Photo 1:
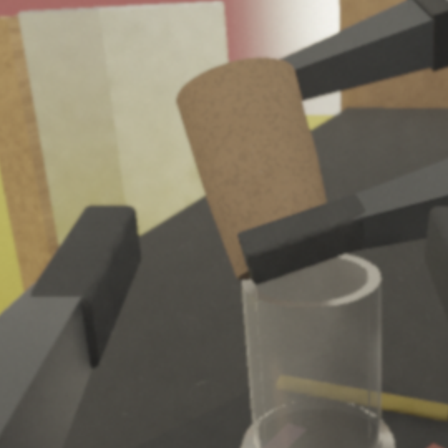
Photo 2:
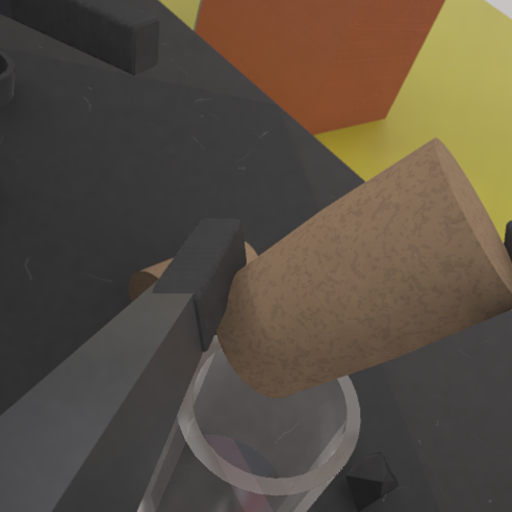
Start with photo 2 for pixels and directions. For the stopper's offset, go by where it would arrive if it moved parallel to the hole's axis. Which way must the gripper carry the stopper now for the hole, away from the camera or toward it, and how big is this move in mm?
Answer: Toward the camera, 6.3 mm.
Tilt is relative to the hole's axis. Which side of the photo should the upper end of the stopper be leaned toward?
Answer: The left.
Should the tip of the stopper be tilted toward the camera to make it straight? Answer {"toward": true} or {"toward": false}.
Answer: {"toward": false}
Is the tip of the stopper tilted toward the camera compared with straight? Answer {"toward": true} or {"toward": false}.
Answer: {"toward": true}
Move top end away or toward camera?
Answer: toward
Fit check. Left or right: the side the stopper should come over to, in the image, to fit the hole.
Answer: Right
